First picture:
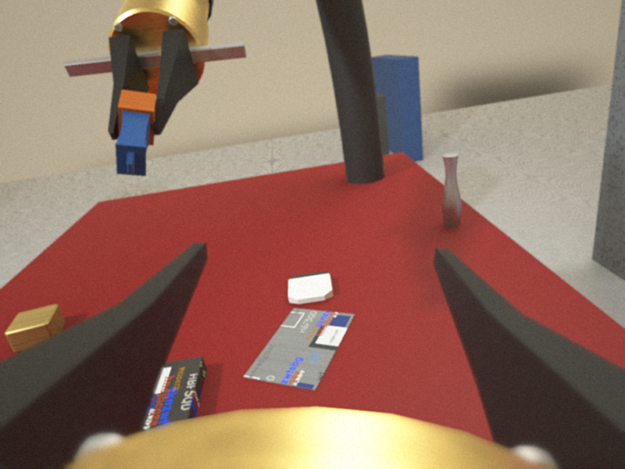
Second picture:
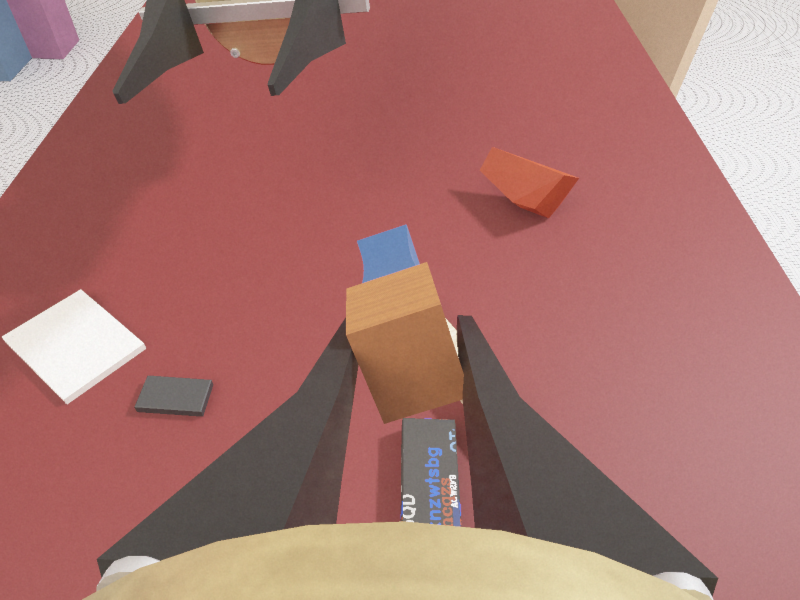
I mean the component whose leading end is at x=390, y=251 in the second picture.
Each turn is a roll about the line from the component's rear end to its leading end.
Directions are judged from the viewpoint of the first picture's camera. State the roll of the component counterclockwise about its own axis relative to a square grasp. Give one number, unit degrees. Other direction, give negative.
-18.6

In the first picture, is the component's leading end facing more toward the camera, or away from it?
toward

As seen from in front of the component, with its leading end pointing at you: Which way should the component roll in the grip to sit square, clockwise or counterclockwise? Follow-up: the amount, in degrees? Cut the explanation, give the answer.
18.6° counterclockwise

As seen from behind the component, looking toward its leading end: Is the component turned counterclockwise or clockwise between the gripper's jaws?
counterclockwise

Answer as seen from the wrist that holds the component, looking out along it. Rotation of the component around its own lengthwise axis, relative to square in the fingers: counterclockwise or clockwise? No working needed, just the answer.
counterclockwise
